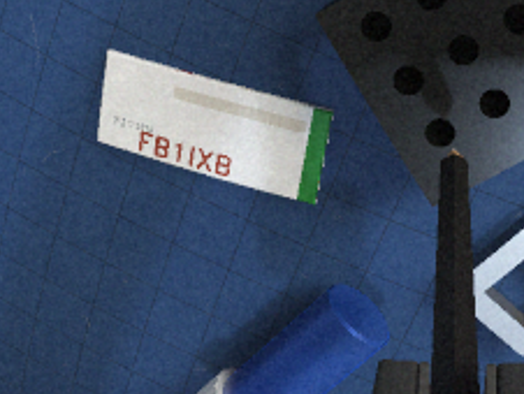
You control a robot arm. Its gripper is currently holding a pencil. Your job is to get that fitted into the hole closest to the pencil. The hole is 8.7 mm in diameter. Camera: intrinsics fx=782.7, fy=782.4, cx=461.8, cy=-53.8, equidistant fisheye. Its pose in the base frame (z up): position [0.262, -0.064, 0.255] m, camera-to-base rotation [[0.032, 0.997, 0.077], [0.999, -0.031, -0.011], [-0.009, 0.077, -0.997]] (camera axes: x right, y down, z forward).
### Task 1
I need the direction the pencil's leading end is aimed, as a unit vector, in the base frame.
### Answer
[0.00, -0.02, -1.00]
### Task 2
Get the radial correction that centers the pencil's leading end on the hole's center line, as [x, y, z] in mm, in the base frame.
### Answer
[-0.7, -4.2, 0.0]
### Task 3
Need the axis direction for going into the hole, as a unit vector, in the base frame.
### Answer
[0.00, 0.00, -1.00]
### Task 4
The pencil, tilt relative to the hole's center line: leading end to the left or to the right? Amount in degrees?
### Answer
Left, 1.1°
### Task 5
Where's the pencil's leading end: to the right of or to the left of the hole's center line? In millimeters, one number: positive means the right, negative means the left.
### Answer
4.2
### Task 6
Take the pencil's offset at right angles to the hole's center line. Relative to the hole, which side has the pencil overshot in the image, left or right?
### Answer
Right
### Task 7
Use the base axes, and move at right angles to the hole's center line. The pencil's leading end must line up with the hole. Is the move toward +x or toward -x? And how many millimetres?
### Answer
-x, 0.7 mm
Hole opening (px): (440, 133)
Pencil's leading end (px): (454, 149)
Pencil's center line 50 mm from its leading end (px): (454, 228)
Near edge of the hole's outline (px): (441, 118)
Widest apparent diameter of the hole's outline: 31 px
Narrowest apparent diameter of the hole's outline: 29 px
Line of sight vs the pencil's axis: 19.3°
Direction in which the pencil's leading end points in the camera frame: [-0.01, -0.08, 1.00]
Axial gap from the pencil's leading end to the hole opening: 12.6 mm
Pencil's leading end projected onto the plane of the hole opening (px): (454, 135)
